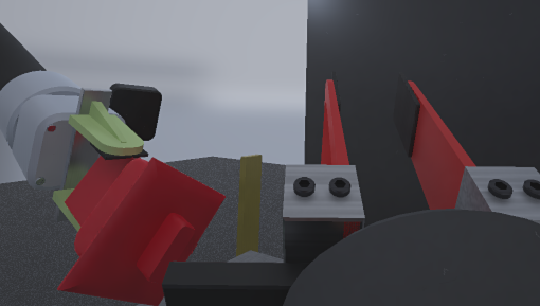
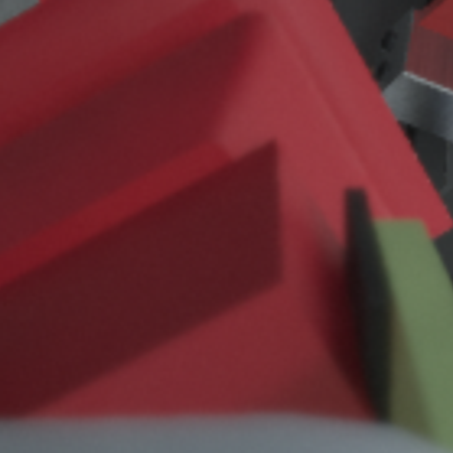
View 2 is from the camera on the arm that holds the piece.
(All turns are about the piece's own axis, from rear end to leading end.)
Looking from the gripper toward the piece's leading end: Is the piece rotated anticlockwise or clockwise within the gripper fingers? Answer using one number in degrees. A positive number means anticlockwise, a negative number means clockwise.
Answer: 28.8
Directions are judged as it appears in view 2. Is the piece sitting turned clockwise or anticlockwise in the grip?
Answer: Anticlockwise
